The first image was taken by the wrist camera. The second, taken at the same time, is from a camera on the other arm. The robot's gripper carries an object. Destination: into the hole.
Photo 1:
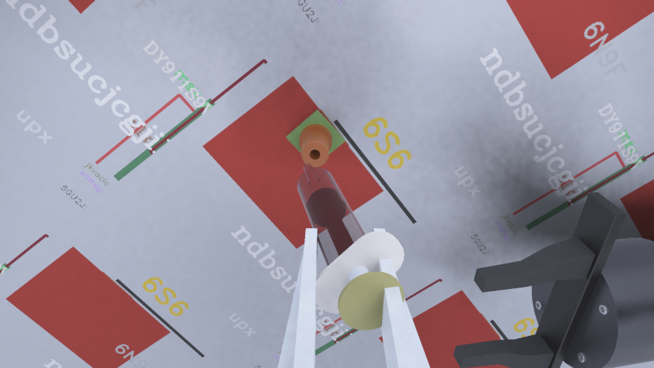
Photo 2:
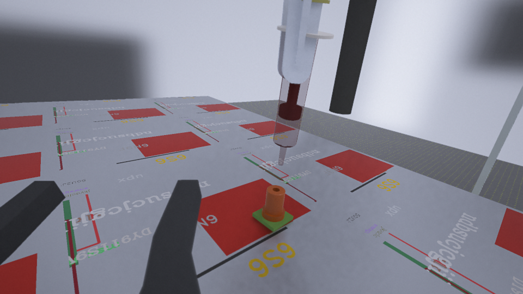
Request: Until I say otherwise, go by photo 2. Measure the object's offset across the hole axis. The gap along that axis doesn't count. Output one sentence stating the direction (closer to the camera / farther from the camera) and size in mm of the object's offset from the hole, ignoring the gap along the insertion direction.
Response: The object is 4 mm farther from the camera.

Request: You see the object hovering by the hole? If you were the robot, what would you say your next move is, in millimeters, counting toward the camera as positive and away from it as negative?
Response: +4 mm

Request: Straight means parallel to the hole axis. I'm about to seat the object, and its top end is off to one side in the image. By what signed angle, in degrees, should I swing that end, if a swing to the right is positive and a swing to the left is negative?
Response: -2.1°

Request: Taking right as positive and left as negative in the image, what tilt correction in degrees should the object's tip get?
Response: 2.1°

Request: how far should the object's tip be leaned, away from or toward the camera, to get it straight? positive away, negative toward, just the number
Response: -11.9°

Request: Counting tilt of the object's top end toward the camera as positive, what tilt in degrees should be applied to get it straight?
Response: -11.9°

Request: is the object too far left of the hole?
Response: no

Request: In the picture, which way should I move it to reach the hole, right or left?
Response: left
